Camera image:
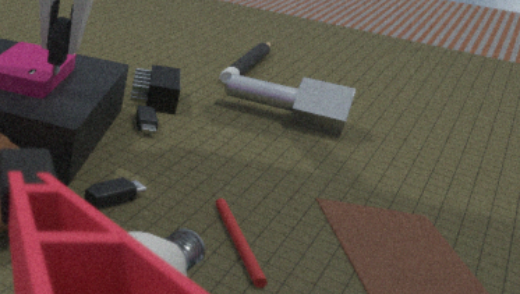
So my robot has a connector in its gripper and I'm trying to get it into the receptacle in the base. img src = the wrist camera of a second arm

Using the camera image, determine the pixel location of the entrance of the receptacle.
(32, 71)
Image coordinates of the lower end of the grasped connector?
(55, 73)
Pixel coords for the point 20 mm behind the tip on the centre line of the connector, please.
(60, 38)
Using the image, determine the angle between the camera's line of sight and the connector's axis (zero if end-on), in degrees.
63.3
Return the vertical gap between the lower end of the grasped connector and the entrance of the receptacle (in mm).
0.6
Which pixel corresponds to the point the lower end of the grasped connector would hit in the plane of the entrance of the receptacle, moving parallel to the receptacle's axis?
(55, 74)
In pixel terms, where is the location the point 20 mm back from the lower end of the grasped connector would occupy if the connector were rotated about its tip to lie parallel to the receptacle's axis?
(60, 37)
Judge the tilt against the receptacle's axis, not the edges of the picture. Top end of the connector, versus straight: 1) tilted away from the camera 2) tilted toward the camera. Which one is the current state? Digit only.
2
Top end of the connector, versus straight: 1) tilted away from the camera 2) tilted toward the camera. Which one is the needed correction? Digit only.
1
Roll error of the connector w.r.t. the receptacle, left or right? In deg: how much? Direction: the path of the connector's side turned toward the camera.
Can't tell exactly from this view: probably between 14.0° left and 27.0° right. I'd look again from closer, or from another side.
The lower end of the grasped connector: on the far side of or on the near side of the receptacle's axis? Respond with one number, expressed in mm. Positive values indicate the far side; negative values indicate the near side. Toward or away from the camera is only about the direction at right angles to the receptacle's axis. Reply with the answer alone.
-0.6
